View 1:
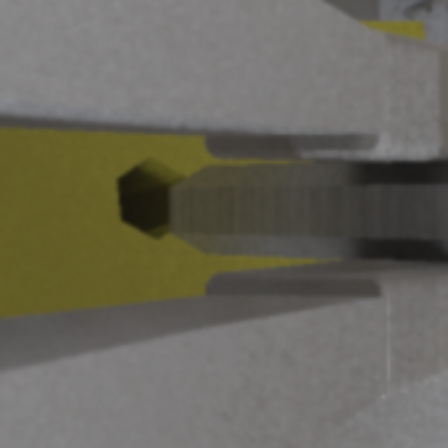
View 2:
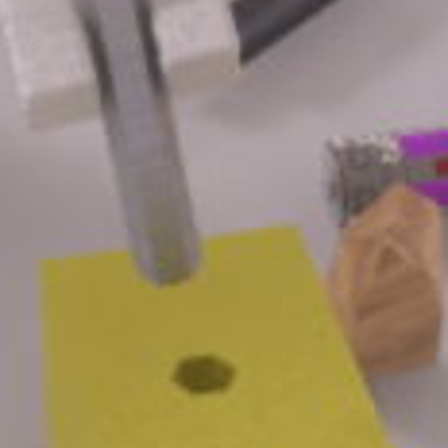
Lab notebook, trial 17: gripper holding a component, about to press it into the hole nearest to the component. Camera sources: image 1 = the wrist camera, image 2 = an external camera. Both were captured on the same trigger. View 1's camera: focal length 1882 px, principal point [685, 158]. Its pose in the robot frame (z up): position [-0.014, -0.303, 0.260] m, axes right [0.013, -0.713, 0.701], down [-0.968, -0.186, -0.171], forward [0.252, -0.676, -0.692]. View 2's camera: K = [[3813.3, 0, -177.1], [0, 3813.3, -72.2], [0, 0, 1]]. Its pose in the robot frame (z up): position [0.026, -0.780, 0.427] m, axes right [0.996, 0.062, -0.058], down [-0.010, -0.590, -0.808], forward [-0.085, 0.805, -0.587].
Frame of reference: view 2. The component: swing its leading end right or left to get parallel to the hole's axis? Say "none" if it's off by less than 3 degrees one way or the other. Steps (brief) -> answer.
Leading end at [170, 265]
30 mm back along its center line: [131, 86]
If it were straight, that would be at [164, 77]
The difference has a component of 33.9 px left
At about 7.84 px/mm, that's 33.9 / 7.84 = 4.3 mm
Its tail end leans asin(4.3 / 30) = 8° that way, so its leading end points right
Answer: left
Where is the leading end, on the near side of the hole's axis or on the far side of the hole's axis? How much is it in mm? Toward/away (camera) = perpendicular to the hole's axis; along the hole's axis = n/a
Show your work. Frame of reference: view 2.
View 2: leading end at [170, 265], hole at [203, 374]
View 1: leading end at [206, 209], hole at [153, 198]
Let g be the gap along the axis, d the offset away from view 2's camera, and s the offset to the right in view 2
s ≈ -4.1 mm
In view 2 it looks 14.3 mm out along the axis: 0.78 g + 0.62 d = 14.3
In view 1 it looks 4.4 mm out along the axis: 0.44 g - 0.8 d + 0.41 s = 4.4
Solving: g = 17.0 mm, d = 1.7 mm
Answer: 1.7 mm to the far side
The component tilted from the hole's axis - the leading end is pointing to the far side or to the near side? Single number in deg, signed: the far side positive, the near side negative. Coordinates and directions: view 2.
3
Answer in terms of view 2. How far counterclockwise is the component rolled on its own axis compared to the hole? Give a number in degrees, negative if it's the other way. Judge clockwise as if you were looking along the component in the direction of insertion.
-2
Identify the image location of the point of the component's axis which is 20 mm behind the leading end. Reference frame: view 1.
[308, 210]
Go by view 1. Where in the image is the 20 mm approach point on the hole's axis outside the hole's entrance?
[239, 168]
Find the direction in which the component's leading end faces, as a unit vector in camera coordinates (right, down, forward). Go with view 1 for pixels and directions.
[-0.67, 0.02, 0.74]
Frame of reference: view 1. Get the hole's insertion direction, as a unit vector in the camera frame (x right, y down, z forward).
[-0.64, 0.17, 0.75]
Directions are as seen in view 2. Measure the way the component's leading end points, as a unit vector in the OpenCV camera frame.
[0.22, 0.81, 0.54]
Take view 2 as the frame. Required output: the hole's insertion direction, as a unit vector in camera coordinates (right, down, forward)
[0.07, 0.85, 0.52]
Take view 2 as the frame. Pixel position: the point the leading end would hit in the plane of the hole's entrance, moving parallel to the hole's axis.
[172, 367]
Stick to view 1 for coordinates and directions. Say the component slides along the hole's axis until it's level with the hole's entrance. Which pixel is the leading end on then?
[135, 233]
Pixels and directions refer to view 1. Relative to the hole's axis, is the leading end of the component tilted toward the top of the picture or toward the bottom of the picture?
up
